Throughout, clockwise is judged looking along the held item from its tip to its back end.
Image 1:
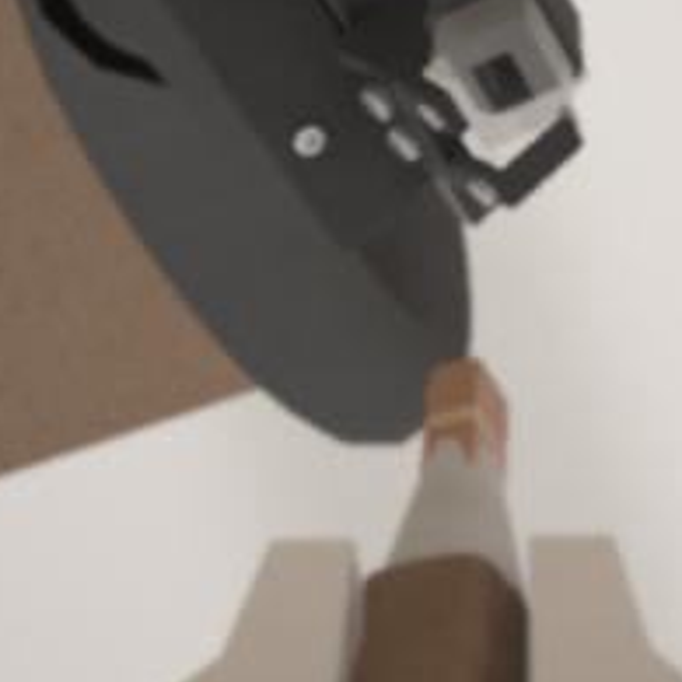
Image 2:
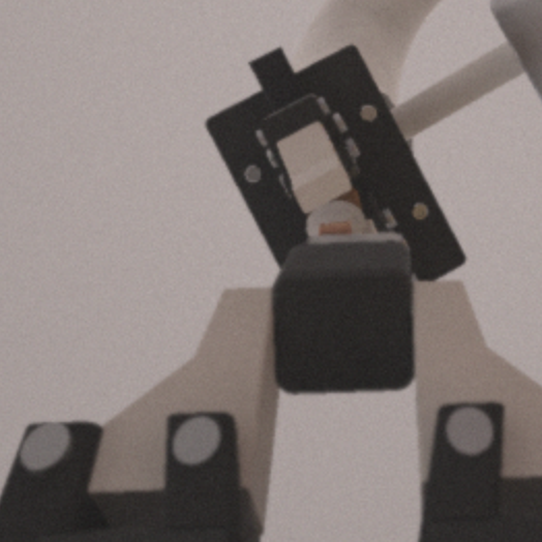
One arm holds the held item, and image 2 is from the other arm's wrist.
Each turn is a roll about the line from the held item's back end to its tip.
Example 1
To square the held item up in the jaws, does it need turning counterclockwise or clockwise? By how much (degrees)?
Counterclockwise, 22°

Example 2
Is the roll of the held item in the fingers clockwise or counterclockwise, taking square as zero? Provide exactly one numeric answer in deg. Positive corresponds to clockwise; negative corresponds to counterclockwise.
22

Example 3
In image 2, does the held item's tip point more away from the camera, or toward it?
Toward
